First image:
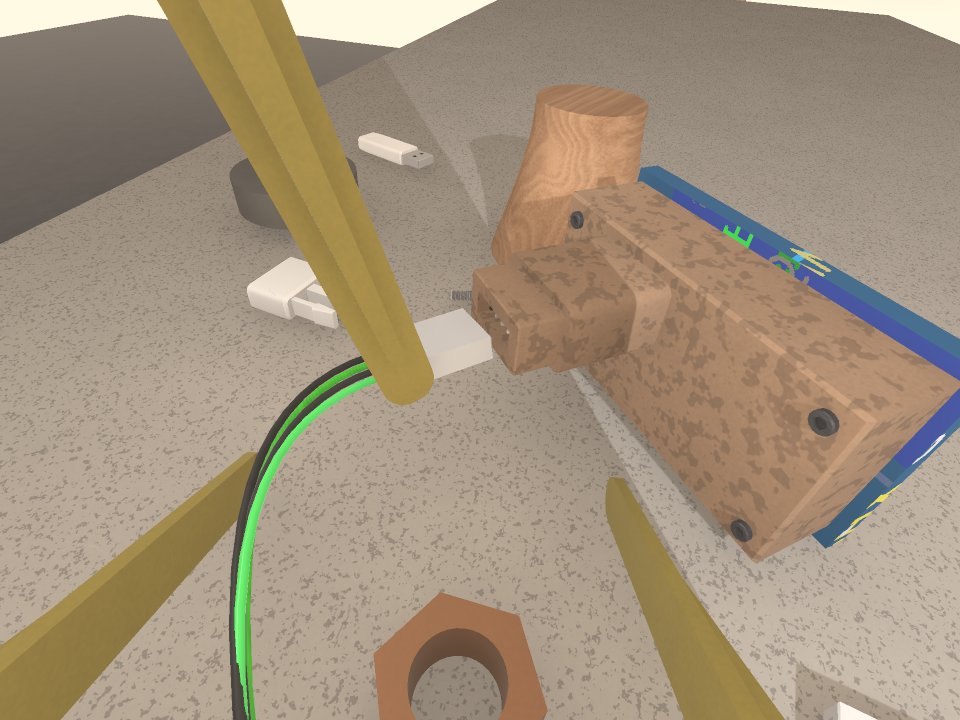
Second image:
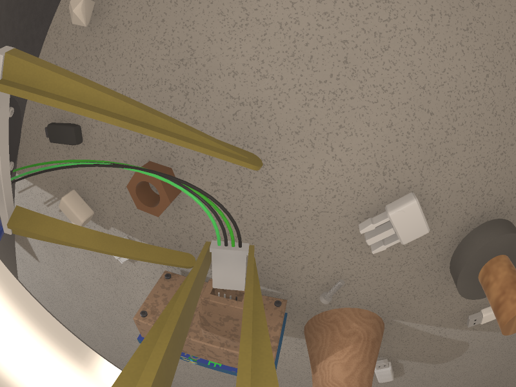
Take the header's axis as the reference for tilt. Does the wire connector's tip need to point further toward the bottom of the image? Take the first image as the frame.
Yes

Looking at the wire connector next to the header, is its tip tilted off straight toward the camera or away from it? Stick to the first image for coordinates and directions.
Its tip is tilted off toward the camera.

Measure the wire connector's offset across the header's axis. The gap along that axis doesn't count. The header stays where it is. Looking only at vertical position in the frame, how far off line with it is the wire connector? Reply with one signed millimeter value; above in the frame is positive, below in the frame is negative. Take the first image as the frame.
-1.5 mm

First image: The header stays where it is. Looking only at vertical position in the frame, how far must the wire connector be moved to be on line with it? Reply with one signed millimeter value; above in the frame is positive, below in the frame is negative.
+1.5 mm

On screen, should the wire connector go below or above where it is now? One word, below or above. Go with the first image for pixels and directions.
above

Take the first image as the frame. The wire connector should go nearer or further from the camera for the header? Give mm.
Nearer, 1.5 mm.

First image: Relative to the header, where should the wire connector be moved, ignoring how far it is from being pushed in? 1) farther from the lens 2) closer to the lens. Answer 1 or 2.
2
